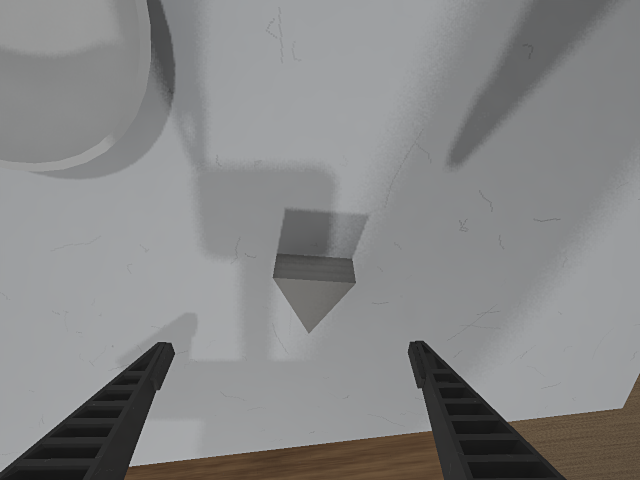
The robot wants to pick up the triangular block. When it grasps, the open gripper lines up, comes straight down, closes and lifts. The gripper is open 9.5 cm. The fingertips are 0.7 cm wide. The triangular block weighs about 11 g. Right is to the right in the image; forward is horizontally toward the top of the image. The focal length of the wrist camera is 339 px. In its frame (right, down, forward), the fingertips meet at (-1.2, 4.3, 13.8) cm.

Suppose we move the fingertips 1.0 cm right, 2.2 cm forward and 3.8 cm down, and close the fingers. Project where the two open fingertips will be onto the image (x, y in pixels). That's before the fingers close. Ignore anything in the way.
(212, 249) and (416, 249)

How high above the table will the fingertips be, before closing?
0.8 cm

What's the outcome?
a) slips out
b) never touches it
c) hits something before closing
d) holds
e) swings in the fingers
b

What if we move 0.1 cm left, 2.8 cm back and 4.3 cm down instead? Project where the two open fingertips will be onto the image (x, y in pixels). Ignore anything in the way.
(210, 318) and (382, 317)

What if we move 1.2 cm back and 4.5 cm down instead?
(208, 295) and (386, 294)

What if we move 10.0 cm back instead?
(215, 465) and (383, 464)

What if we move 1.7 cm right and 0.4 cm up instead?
(213, 354) and (452, 353)

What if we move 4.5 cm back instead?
(196, 410) and (395, 409)

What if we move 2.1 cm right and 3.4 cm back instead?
(236, 396) and (443, 394)

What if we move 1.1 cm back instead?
(179, 364) and (404, 363)
